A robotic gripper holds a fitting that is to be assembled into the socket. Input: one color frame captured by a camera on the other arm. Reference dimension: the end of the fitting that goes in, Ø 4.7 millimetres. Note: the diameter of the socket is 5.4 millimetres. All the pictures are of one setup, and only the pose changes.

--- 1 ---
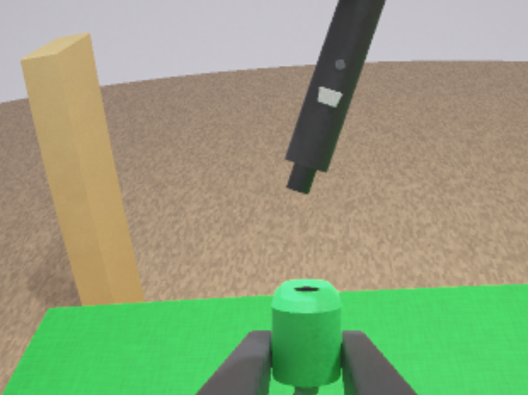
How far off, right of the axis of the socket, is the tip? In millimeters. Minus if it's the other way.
-1.8
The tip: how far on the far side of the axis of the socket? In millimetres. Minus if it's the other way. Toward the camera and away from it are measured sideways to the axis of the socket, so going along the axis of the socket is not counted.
0.5
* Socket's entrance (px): (306, 289)
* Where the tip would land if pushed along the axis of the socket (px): (297, 288)
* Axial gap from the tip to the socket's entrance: 19.6 mm

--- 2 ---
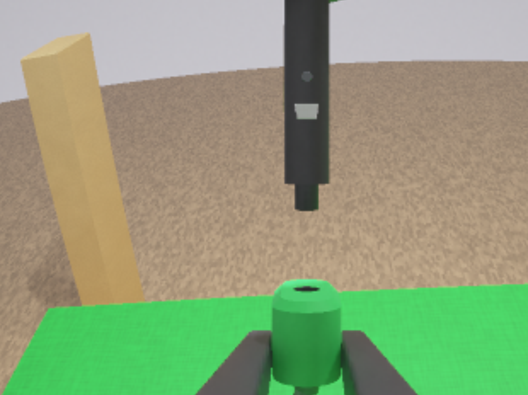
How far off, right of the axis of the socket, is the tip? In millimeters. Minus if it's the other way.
0.0
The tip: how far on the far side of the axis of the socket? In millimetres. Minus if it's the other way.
0.0
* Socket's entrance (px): (306, 289)
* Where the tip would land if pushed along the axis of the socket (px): (306, 289)
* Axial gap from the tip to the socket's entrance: 15.9 mm

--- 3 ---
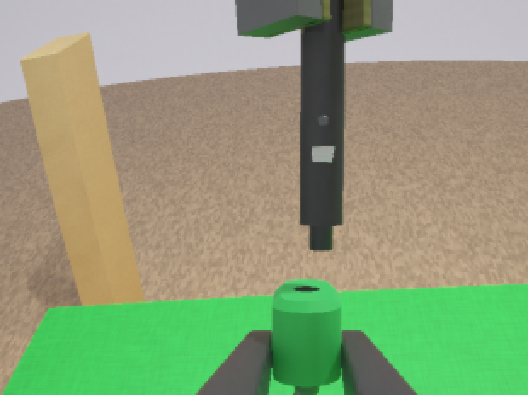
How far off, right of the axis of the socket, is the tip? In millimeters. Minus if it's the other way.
2.8
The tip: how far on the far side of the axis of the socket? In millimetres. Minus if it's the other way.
2.5
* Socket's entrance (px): (306, 289)
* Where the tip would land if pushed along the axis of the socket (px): (320, 286)
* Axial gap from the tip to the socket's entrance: 7.6 mm
